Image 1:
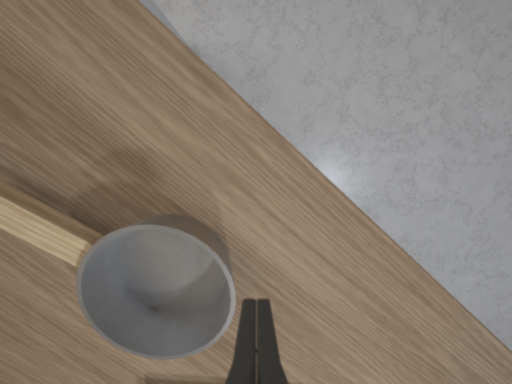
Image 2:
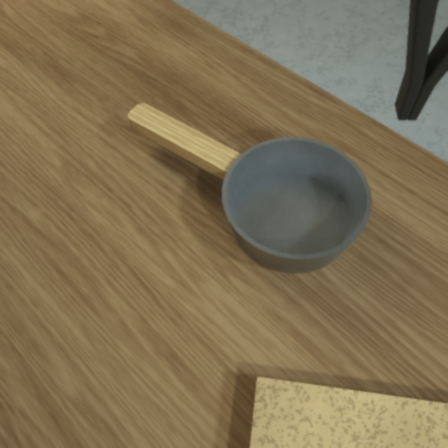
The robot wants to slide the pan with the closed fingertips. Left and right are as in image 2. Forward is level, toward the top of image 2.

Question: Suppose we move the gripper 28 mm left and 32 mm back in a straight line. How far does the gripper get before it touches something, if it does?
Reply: All the way
